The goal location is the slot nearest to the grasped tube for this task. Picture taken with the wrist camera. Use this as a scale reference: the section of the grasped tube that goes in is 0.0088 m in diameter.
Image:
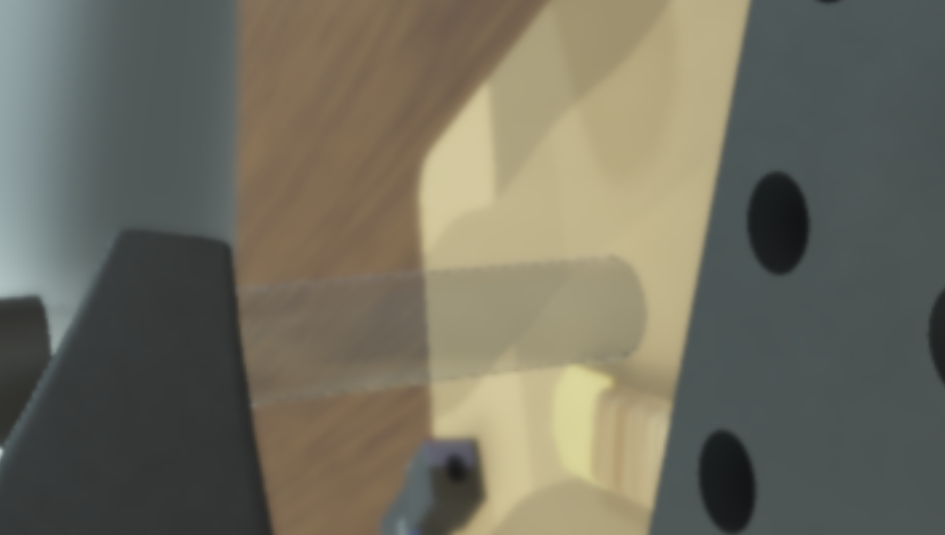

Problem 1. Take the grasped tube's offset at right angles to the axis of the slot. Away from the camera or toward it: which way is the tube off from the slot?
toward

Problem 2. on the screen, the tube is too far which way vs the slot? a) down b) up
a

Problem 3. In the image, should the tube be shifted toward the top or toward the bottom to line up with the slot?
Toward the top

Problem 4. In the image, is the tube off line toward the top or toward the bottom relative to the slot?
Toward the bottom

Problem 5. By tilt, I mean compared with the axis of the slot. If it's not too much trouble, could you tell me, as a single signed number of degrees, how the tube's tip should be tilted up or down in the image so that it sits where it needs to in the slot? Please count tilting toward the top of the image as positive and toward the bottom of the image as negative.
-5°

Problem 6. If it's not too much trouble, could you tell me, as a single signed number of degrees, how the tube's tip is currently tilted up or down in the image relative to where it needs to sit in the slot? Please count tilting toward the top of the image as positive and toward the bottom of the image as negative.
+5°

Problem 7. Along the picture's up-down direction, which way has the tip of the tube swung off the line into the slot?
Upward
